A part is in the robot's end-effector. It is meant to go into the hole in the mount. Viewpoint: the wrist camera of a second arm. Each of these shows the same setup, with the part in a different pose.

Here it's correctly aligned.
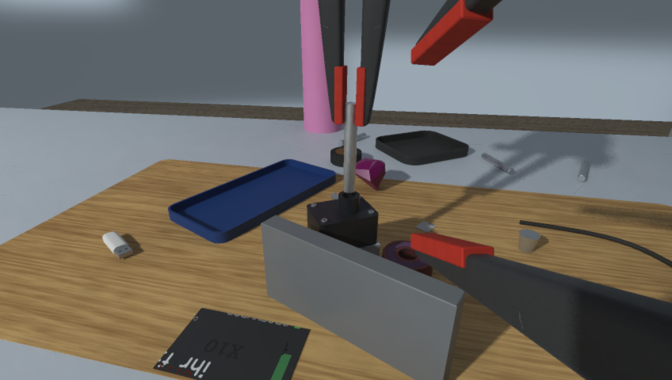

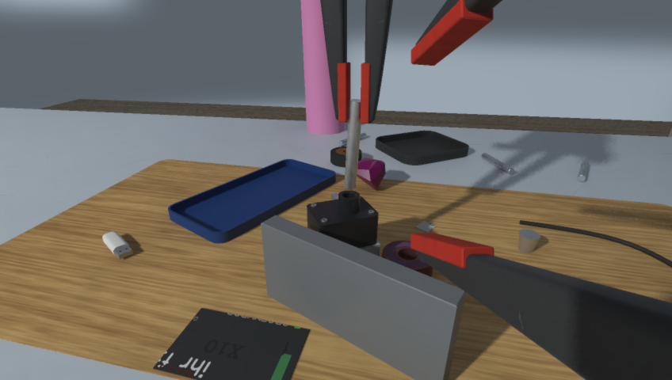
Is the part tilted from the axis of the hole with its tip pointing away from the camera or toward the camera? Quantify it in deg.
Away, 3.8°
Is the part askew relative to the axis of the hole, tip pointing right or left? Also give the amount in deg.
Left, 2.3°
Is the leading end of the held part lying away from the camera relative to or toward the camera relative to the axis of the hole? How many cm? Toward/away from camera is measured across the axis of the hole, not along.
Away, 0.19 cm
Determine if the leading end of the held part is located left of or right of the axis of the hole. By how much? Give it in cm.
Right, 0.06 cm
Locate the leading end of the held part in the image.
[350, 186]
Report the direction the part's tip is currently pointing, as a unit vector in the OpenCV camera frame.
[-0.04, 0.88, 0.48]
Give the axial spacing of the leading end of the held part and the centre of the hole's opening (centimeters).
0.62 cm

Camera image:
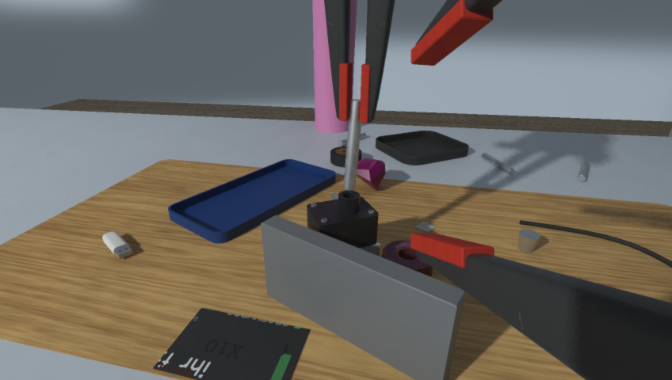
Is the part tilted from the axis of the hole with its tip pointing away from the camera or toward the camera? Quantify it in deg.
Toward, 4.8°
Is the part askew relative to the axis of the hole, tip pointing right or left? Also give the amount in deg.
Left, 3.4°
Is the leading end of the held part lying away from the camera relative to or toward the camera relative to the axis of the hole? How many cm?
Toward, 0.01 cm
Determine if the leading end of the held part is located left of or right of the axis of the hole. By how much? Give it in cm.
0.00 cm
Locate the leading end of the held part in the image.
[349, 189]
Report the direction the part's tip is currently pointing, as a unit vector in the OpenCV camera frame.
[-0.07, 0.94, 0.34]
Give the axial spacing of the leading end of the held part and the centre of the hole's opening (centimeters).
0.53 cm

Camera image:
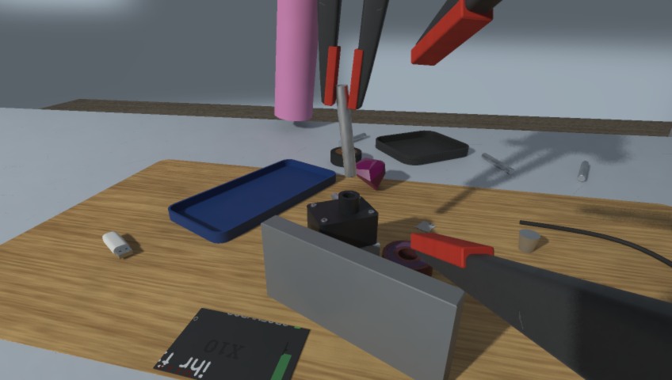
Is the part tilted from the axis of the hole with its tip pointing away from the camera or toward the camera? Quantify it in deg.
Toward, 1.7°
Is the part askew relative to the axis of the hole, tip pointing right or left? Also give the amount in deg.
Right, 7.1°
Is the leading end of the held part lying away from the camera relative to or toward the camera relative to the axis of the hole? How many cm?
Away, 0.25 cm
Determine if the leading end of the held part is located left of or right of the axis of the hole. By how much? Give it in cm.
Right, 0.10 cm
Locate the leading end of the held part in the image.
[350, 175]
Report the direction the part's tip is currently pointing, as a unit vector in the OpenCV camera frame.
[0.12, 0.92, 0.38]
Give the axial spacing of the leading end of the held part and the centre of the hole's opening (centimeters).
1.58 cm

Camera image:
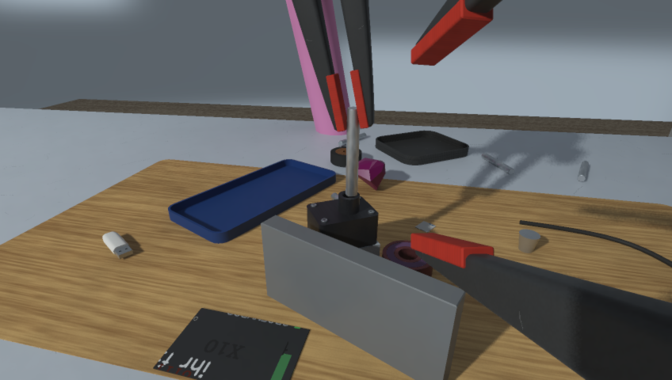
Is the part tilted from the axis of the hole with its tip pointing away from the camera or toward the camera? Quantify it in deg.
Away, 1.4°
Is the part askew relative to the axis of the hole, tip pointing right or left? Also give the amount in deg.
Right, 0.2°
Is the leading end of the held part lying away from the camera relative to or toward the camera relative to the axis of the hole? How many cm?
Away, 0.05 cm
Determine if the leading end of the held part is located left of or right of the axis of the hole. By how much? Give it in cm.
Right, 0.20 cm
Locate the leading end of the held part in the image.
[351, 194]
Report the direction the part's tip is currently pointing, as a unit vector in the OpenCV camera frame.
[0.00, 0.90, 0.44]
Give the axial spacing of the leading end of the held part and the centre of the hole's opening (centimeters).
0.03 cm

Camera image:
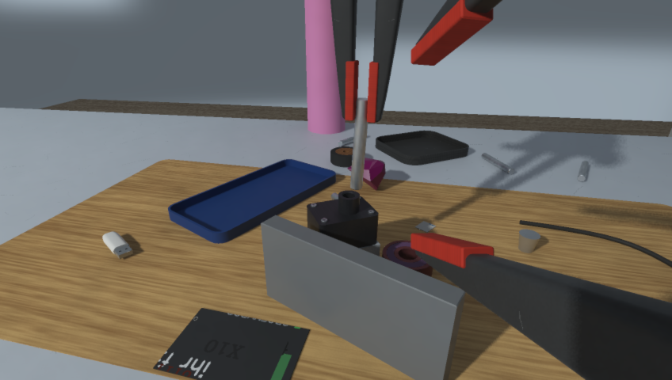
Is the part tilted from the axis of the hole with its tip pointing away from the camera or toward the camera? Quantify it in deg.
Away, 1.7°
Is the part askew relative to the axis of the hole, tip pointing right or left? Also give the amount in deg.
Left, 2.4°
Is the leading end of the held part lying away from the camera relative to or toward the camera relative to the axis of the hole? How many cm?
Toward, 0.16 cm
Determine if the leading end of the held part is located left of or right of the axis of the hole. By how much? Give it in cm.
Right, 0.54 cm
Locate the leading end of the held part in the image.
[356, 187]
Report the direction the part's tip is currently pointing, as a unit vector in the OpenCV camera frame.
[-0.04, 0.89, 0.45]
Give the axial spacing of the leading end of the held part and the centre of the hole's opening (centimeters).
0.74 cm

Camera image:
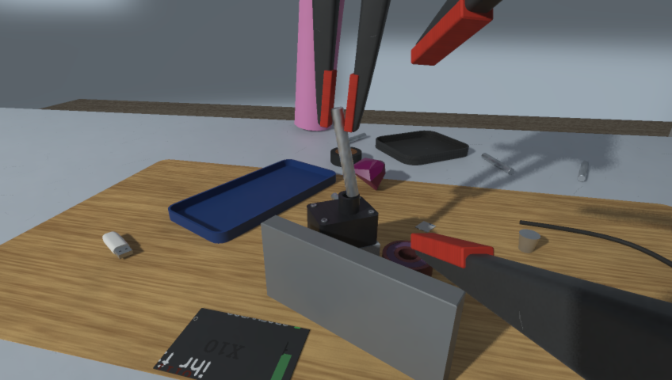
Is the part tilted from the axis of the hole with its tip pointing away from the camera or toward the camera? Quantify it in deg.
Toward, 2.8°
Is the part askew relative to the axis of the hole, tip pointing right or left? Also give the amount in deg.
Right, 11.4°
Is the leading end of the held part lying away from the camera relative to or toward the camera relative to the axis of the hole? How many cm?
Toward, 0.24 cm
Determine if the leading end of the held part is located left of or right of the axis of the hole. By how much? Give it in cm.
Right, 0.32 cm
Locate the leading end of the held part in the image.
[353, 195]
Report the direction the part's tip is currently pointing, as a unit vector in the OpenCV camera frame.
[0.19, 0.91, 0.36]
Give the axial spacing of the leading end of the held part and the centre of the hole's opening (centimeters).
0.10 cm
